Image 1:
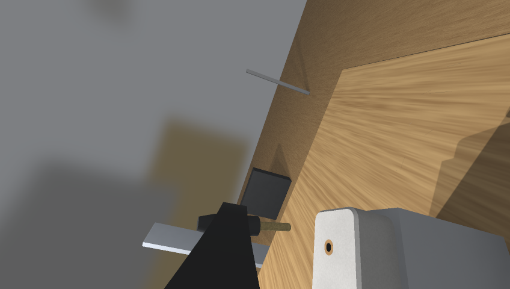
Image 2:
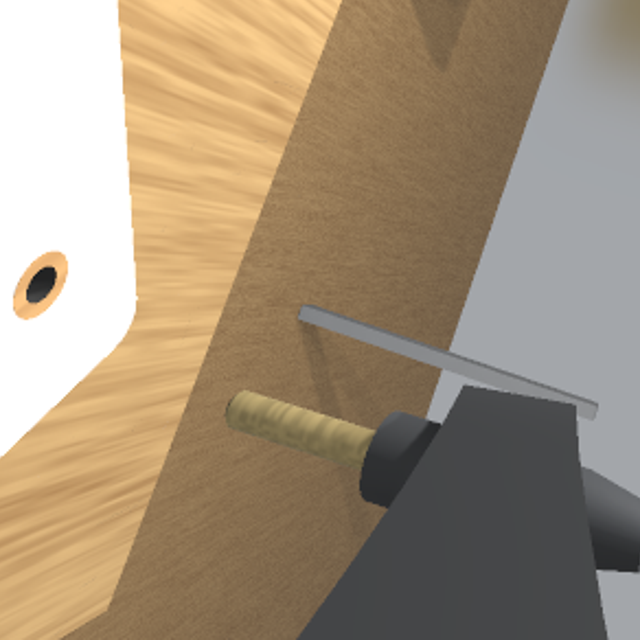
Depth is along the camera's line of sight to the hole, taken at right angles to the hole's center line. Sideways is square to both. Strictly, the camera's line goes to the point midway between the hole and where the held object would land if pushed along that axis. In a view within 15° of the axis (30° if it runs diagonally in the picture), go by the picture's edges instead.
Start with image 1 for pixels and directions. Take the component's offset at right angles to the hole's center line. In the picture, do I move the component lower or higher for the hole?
Move it lower in the picture.
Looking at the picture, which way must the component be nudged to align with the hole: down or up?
Down
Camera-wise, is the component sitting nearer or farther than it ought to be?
nearer
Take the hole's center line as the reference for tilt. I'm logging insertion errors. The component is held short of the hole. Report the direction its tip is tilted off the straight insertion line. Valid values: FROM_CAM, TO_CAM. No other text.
FROM_CAM
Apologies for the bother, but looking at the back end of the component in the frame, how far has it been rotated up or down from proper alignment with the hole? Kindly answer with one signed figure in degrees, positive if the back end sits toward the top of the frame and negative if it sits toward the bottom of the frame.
-9.0°
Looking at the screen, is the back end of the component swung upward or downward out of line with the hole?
downward
